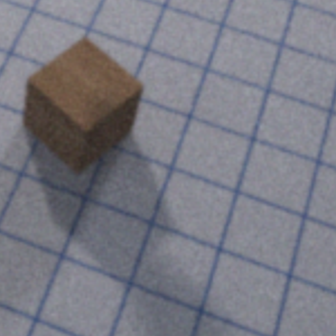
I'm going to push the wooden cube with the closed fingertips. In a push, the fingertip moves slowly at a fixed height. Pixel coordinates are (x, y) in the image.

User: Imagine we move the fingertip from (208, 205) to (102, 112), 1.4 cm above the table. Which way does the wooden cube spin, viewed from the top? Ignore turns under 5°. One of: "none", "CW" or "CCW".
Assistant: none
